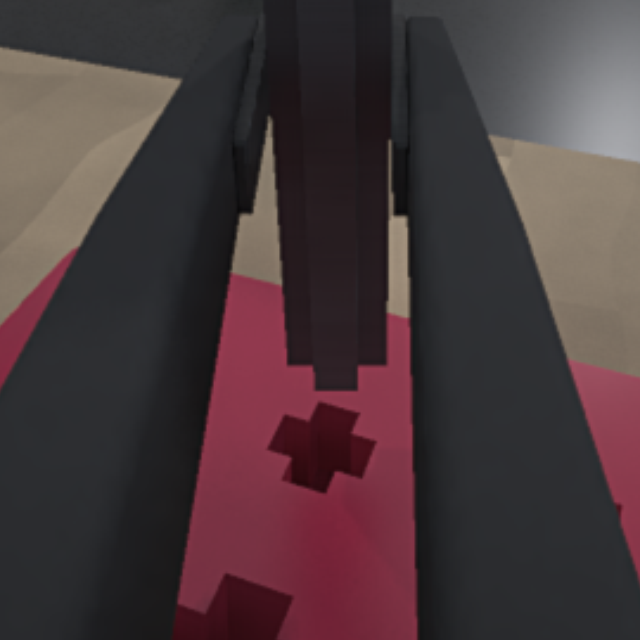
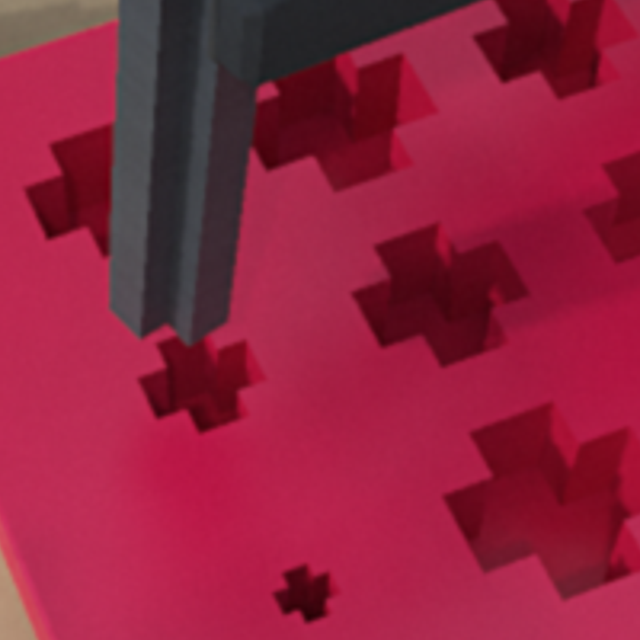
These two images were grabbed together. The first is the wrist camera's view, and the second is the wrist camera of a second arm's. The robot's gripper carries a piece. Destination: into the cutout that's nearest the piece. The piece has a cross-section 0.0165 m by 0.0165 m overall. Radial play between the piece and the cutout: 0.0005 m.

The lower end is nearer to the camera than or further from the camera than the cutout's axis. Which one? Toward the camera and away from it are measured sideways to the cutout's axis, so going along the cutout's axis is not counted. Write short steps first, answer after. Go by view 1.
View 1: lower end at (338, 348), cutout at (321, 445)
View 2: lower end at (170, 296), cutout at (201, 379)
Let g be the gap along the axis, d the offset away from view 1's camera, and s the offset to the right in view 1
s ≈ 2.5 mm
In view 1 it looks 14.8 mm out along the axis: 0.64 g + 0.77 d - 0.01 s = 14.8
In view 2 it looks 11.5 mm out along the axis: 0.57 g - 0.52 d + 0.64 s = 11.5
Solving: g = 19.9 mm, d = 2.7 mm
So: further

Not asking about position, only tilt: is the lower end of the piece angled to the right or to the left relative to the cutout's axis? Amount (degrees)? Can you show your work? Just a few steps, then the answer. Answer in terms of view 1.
Lower end at (338, 348)
50 mm back along its center line: (332, 113)
If it were straight, that would be at (342, 92)
The difference has a component of 10.5 px to the left
At about 6.96 px/mm, that's 10.5 / 6.96 = 1.5 mm
Its tail end leans asin(1.5 / 50) = 2° that way, so its lower end points to the right
So: 2 degrees right

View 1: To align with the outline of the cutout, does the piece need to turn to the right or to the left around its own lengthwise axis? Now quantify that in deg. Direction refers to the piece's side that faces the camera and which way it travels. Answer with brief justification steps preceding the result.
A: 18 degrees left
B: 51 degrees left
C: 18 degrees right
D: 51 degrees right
Across its lower end, its midline runs from (289, 348) to (387, 348)
Matched to the cutout, that would run from (292, 336) to (384, 361)
So it's rolled about 18° to the right
So: A

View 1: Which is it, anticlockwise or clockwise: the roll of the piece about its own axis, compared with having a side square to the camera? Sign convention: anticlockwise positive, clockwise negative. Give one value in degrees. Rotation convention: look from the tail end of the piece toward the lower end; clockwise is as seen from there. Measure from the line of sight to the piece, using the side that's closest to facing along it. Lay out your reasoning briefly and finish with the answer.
Across its lower end, its midline runs from (289, 348) to (387, 348)
Square to the camera, that would run from (289, 350) to (387, 346)
So it's rolled about 4° clockwise
So: -4

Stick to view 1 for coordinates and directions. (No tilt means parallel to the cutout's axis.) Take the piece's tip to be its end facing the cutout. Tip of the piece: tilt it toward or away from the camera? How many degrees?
Toward, 6°

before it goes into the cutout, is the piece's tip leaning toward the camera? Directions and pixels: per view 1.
no

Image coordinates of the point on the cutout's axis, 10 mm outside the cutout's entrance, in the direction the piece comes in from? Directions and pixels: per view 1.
(322, 403)

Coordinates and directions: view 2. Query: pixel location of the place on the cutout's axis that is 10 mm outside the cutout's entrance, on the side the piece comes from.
(199, 339)

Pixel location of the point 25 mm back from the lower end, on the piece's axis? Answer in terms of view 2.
(181, 166)

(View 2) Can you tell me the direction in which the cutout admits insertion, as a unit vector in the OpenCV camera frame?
[0.04, 0.42, 0.91]

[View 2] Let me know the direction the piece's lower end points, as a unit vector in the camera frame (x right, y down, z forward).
[-0.06, 0.47, 0.88]

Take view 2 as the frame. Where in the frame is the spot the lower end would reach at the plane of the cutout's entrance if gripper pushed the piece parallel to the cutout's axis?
(176, 378)

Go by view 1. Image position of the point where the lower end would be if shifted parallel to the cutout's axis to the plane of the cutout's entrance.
(336, 432)

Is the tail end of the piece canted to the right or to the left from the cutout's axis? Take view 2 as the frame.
right

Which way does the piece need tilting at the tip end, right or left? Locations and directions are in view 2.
Right
